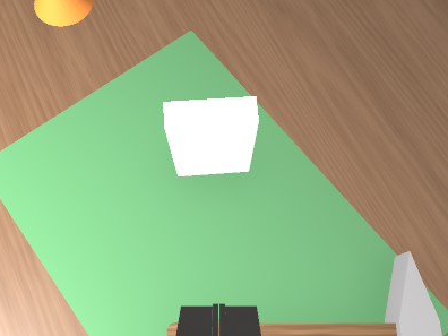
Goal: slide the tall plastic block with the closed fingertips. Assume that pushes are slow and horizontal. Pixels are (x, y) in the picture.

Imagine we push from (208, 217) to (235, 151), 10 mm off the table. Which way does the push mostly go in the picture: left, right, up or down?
up

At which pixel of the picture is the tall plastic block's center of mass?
(211, 141)

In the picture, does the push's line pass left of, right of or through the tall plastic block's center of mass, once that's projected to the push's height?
Right of it

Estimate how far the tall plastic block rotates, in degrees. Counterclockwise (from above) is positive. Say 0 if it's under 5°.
34
